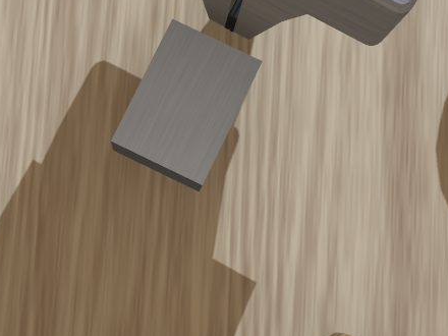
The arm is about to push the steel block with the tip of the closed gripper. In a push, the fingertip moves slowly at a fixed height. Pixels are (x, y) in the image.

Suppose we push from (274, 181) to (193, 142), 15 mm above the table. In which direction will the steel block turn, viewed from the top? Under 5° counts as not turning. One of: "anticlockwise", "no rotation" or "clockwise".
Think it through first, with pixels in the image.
In the image, it goes mostly left.
The center of mass is at (185, 106).
The push's line passes below the center of mass.
Pushing left, below the center of mass, turns it clockwise.
Answer: clockwise
